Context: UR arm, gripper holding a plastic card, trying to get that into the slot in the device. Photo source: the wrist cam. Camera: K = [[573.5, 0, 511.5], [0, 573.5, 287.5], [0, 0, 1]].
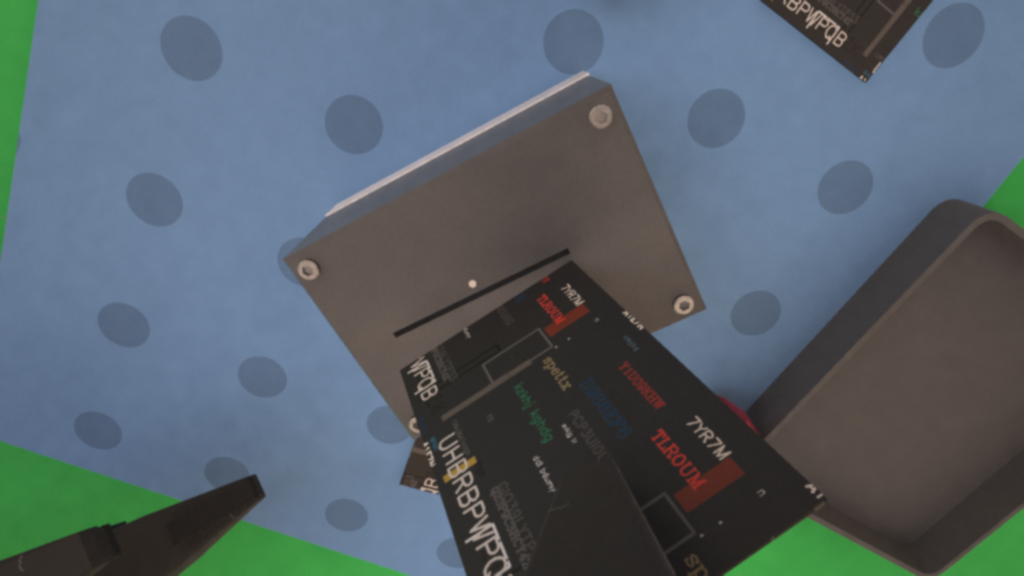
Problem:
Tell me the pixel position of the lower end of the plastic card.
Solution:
(487, 315)

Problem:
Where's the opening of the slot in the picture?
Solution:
(479, 294)

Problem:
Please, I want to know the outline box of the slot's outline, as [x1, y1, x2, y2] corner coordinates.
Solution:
[394, 248, 568, 337]

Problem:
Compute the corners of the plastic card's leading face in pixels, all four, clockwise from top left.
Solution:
(404, 367), (567, 262), (568, 264), (405, 369)

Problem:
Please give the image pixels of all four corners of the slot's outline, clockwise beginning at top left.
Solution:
(394, 332), (565, 248), (568, 254), (397, 337)

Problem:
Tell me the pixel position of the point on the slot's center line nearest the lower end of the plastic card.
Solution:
(477, 305)

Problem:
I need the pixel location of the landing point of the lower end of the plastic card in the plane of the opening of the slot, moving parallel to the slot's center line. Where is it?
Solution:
(487, 303)

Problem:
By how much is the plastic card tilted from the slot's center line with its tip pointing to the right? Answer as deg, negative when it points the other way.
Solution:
-20

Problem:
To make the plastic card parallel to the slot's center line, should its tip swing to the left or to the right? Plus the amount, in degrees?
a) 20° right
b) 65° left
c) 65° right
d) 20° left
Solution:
a

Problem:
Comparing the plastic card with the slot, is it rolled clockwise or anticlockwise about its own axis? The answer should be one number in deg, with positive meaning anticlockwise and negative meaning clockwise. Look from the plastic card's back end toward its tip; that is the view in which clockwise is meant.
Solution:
0

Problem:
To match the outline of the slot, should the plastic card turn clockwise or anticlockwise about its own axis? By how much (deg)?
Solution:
0°

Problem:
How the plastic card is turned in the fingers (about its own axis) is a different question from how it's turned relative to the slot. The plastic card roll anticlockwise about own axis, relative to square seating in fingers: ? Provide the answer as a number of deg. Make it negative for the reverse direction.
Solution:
2

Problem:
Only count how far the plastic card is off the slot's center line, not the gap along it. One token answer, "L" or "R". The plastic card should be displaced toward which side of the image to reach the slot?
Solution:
L

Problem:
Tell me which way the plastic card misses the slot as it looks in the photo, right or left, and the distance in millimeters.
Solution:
Right, 3 millimeters

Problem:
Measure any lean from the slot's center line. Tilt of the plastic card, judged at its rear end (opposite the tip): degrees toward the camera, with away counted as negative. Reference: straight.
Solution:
-3°

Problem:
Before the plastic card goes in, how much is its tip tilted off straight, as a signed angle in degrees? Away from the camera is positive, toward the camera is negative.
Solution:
-3°

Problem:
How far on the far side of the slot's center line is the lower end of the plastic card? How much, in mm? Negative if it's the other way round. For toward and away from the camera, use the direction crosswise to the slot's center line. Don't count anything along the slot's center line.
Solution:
3

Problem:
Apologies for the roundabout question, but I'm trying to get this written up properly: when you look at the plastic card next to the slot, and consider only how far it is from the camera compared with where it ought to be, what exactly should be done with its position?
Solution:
Move it closer to the camera

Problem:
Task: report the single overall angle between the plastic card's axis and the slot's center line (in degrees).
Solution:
20°
